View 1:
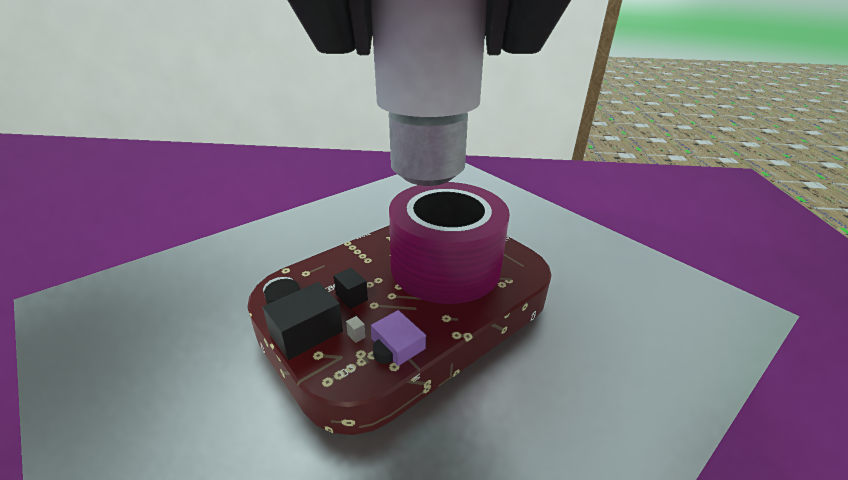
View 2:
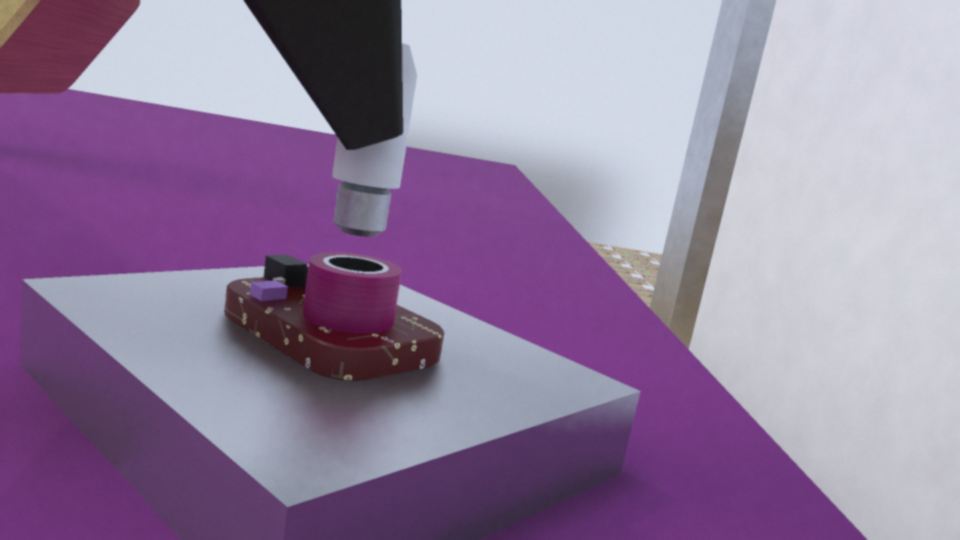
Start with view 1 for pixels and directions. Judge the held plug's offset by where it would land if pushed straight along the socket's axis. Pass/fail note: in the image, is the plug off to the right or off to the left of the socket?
Off to the left
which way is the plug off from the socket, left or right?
left
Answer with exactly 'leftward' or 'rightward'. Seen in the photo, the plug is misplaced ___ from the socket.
leftward
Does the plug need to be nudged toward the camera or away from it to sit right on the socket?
Away from it
